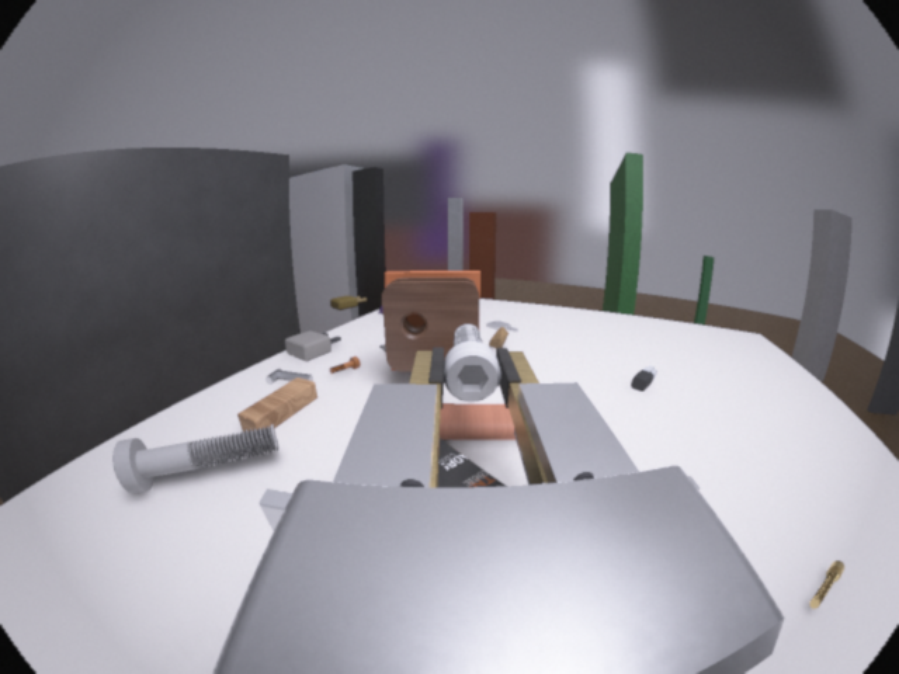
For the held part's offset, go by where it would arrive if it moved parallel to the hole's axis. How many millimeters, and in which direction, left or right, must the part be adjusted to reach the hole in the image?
35.3 mm, left
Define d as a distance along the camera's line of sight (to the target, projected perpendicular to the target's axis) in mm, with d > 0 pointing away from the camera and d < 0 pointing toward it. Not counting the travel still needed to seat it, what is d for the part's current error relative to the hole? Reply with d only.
-11.4
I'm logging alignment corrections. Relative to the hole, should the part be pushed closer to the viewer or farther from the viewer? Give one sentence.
It should be pushed farther from the viewer.
